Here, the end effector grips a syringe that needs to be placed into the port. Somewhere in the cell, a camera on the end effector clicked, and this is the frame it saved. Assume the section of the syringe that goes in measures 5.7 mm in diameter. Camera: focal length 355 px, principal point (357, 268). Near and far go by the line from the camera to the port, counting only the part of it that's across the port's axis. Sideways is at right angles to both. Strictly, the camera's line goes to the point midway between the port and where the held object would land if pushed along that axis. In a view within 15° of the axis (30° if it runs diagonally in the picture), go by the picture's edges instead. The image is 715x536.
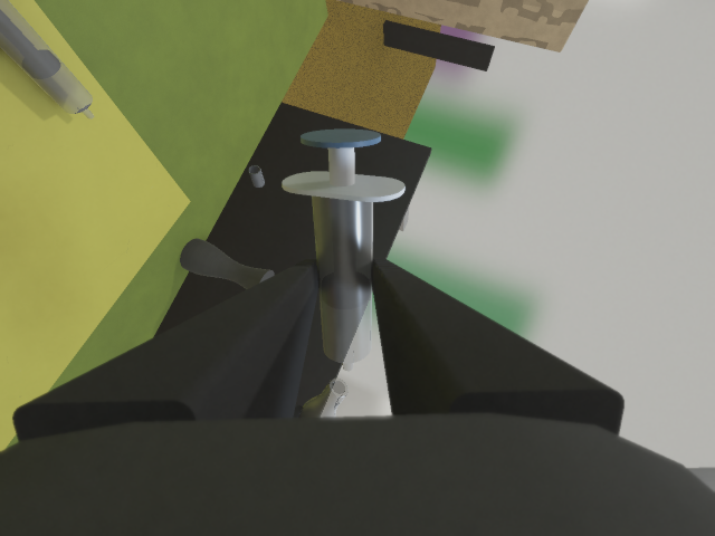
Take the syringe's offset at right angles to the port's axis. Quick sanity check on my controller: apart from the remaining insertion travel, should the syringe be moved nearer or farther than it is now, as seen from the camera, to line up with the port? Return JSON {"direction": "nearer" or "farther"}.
{"direction": "nearer"}
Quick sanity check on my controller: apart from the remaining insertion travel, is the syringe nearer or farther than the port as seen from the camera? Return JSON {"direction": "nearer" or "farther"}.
{"direction": "farther"}
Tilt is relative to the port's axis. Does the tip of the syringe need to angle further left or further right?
Further left
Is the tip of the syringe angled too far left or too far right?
Too far right
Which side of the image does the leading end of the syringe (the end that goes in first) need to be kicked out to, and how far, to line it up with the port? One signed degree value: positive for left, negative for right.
26°
